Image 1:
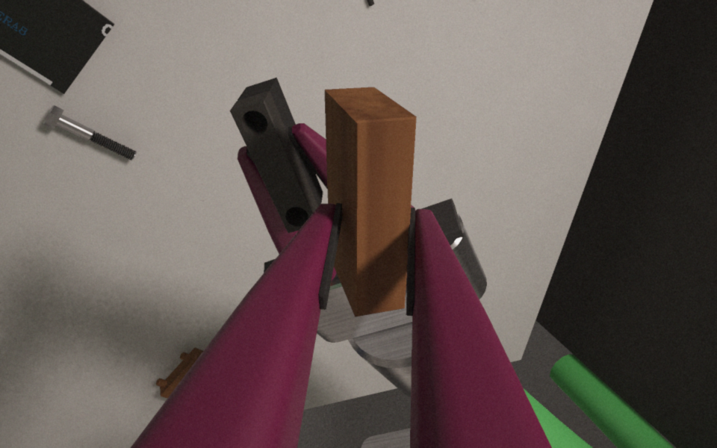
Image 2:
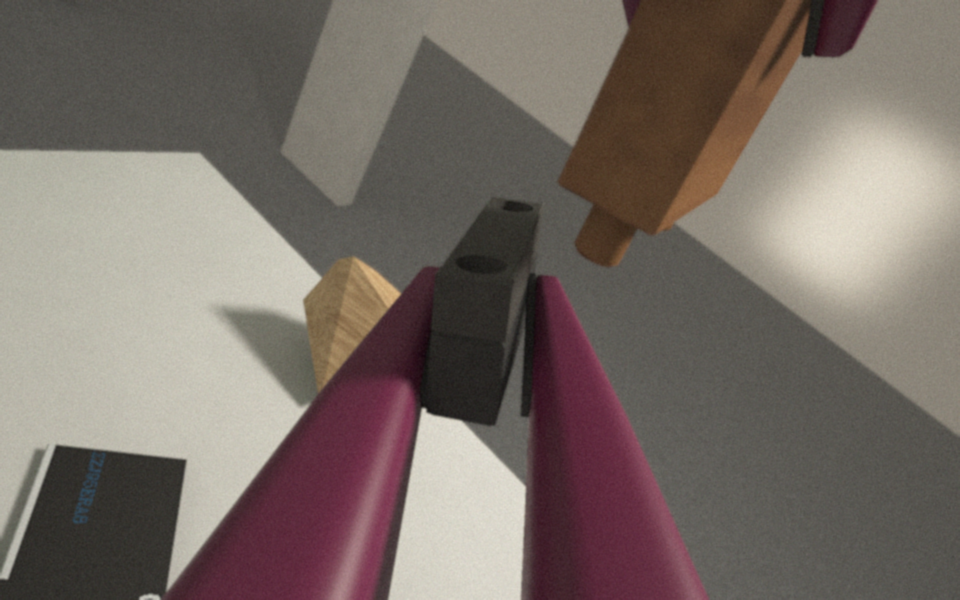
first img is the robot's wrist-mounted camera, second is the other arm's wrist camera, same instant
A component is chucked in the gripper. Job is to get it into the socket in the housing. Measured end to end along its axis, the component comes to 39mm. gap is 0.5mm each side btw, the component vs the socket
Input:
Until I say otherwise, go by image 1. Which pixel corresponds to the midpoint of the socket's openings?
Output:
(277, 172)
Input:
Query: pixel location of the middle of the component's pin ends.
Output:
(343, 167)
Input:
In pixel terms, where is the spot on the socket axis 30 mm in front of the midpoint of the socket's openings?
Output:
(258, 226)
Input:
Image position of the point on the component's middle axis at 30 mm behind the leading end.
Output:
(372, 210)
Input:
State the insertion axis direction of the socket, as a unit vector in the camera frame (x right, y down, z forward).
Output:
[0.00, -0.55, 0.83]
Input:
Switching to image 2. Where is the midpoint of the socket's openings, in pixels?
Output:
(499, 231)
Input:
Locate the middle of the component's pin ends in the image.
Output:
(627, 237)
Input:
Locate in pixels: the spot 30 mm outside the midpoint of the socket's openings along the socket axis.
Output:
(521, 35)
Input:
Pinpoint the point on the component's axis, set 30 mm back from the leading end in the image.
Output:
(731, 45)
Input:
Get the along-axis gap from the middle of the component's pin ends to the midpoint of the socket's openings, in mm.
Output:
2.9 mm
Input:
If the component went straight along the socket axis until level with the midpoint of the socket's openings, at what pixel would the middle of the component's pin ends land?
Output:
(623, 255)
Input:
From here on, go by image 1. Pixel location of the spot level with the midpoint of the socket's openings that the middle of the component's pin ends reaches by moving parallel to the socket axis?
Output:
(343, 163)
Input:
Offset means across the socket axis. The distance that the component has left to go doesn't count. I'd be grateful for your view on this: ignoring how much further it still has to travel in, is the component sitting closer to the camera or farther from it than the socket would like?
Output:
closer
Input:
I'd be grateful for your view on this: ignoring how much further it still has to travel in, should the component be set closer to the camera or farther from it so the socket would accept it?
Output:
farther
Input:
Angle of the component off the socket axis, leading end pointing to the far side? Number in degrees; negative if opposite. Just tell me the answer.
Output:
9
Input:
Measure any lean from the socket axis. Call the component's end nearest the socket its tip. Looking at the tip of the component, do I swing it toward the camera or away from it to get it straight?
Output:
Toward
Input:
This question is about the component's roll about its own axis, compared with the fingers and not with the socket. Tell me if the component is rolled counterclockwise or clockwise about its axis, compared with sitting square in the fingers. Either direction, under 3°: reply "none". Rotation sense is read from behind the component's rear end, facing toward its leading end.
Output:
none
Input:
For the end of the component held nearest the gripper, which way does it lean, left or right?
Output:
right
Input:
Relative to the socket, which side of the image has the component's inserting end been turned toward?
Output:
Left
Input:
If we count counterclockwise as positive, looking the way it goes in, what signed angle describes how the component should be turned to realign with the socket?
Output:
18°
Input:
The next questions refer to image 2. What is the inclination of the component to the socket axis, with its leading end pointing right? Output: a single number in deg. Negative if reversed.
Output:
-17
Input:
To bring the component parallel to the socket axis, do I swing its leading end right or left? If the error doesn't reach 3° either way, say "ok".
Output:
Right
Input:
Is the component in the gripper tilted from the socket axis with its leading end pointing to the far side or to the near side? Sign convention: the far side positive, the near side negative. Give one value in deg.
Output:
1
